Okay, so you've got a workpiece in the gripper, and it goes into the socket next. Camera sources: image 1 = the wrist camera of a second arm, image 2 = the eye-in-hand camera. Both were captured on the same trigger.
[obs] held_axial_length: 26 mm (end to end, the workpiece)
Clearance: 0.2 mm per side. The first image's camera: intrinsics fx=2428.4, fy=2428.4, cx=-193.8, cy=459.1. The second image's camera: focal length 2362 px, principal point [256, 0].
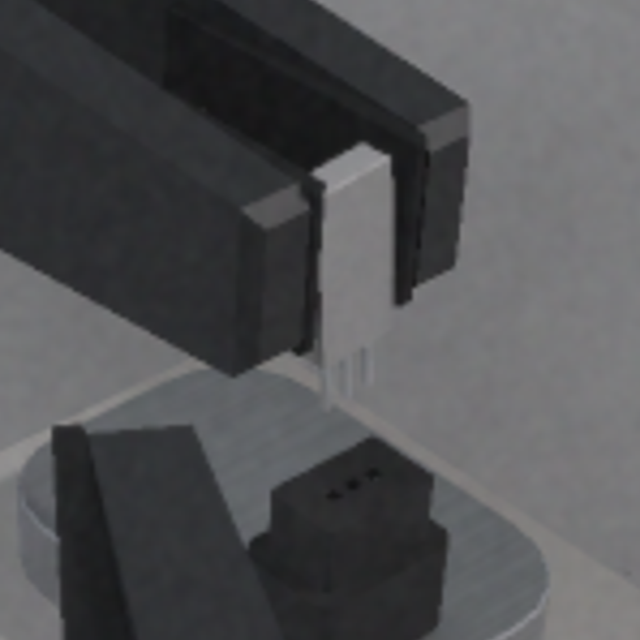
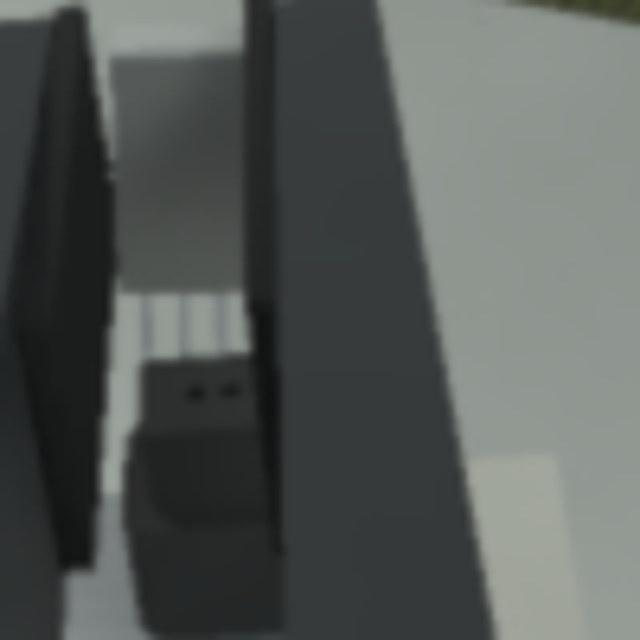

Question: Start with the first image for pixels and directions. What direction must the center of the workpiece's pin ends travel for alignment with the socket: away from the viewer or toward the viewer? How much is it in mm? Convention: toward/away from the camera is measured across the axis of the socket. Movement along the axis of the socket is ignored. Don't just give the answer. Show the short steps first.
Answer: The first image: bottom at [347, 395], socket at [352, 483]
The second image: bottom at [184, 352], socket at [230, 389]
Let g be the gap along the axis, d the offset away from the first image's camera, and s the offset to the right in the first image
s ≈ -1.2 mm
In the first image it looks 8.2 mm out along the axis: 0.78 g + 0.63 d = 8.2
In the second image it looks 2.9 mm out along the axis: 0.77 g - 0.4 d + 0.5 s = 2.9
Solving: g = 6.9 mm, d = 4.5 mm
Answer: toward, 4.5 mm
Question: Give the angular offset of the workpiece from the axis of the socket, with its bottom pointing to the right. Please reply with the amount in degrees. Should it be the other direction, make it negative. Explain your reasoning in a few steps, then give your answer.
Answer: Bottom at [347, 395]
20 mm back along its center line: [342, 221]
If it were straight, that would be at [361, 215]
The difference has a component of 19.3 px to the left
At about 11.58 px/mm, that's 19.3 / 11.58 = 1.7 mm
Its top leans asin(1.7 / 20) = 5° that way, so its bottom points to the right
Answer: +5
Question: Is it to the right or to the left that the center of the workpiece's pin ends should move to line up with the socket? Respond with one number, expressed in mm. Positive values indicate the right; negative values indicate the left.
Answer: +1.2
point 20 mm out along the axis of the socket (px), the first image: [367, 308]
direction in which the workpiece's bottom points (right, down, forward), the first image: [0.16, 0.75, 0.64]
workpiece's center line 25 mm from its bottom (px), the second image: [178, 45]
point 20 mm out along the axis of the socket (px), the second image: [200, 158]
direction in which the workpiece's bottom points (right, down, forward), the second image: [0.00, 0.85, 0.52]
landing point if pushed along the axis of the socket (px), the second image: [195, 429]
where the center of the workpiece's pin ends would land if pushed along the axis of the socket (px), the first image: [342, 453]
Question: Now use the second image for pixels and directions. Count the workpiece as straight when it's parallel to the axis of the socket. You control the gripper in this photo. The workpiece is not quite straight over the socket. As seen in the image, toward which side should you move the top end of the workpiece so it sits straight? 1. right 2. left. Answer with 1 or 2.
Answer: 2
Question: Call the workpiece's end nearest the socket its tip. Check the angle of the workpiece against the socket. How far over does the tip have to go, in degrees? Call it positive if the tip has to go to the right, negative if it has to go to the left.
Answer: +5°
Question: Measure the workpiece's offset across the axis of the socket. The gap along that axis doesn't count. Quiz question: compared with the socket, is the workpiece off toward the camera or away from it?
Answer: Toward it
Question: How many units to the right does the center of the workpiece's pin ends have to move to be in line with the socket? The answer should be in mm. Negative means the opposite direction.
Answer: +2.8
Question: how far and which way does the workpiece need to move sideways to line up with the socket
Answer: 2.8 mm right
